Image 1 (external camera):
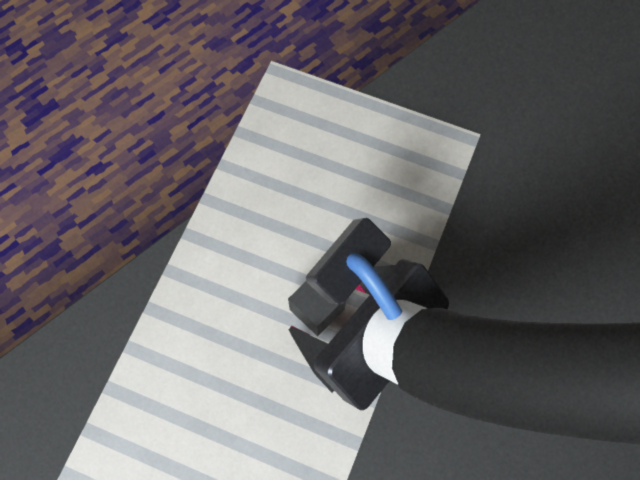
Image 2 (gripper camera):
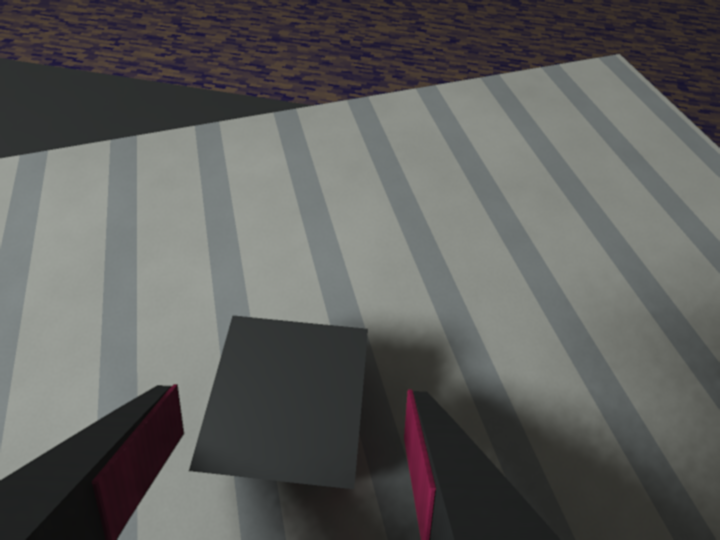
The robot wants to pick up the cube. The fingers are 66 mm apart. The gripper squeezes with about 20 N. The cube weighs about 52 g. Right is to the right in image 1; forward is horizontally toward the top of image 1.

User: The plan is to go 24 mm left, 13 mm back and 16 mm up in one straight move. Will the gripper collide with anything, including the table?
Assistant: Yes
